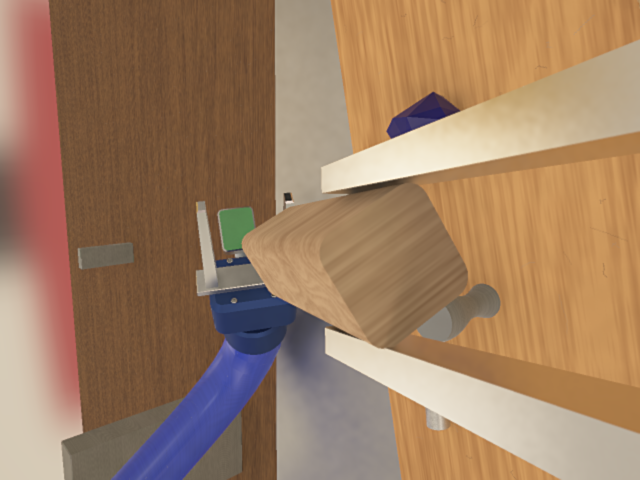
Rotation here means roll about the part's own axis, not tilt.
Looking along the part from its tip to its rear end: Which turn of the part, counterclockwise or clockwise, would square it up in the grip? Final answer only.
counterclockwise

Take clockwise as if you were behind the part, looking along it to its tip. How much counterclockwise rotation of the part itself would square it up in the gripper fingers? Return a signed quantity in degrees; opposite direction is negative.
-31.2

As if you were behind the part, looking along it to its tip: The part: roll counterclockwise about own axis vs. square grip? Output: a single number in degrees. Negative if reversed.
31.2

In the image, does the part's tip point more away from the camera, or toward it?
away

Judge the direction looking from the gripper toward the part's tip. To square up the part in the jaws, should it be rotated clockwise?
yes
